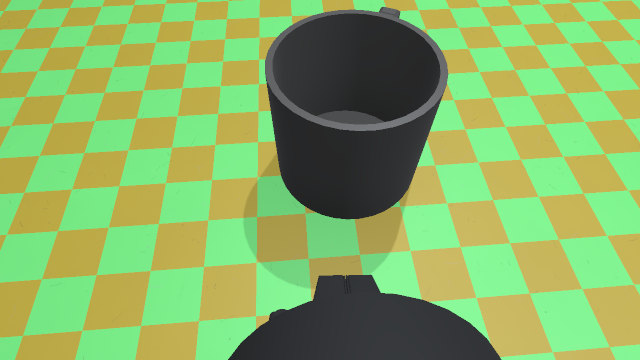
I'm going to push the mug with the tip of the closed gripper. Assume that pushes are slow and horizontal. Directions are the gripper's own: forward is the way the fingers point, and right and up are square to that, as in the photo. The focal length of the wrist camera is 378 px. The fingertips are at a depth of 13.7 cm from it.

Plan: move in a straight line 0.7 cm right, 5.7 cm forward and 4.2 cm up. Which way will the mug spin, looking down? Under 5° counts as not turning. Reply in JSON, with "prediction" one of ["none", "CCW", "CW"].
{"prediction": "none"}

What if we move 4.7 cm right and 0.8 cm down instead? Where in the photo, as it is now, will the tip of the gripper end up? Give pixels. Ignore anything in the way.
(471, 302)

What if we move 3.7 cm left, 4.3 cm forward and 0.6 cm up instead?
(259, 220)
